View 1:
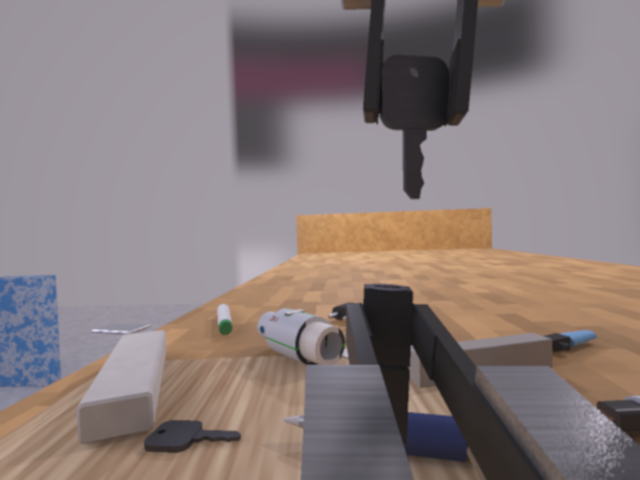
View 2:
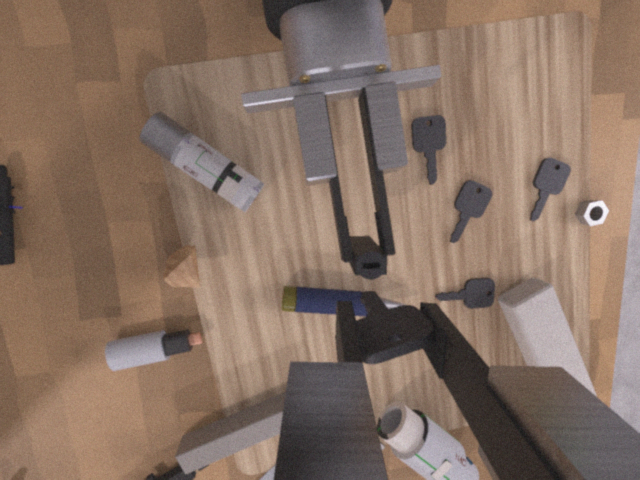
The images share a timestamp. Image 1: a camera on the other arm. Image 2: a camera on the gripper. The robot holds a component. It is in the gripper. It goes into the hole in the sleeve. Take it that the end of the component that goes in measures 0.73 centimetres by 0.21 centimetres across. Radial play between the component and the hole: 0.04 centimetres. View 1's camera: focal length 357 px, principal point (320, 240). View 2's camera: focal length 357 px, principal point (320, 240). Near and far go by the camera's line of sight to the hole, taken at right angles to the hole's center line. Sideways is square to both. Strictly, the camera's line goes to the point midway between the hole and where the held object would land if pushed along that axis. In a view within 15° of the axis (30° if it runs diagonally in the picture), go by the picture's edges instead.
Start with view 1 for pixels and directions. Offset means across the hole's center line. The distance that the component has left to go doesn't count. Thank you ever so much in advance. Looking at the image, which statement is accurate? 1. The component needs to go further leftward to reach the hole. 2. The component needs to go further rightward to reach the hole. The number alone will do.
1

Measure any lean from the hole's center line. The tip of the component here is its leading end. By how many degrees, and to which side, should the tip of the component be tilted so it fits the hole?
3° to the left

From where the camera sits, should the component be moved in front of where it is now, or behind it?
in front

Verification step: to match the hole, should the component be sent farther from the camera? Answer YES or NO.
NO
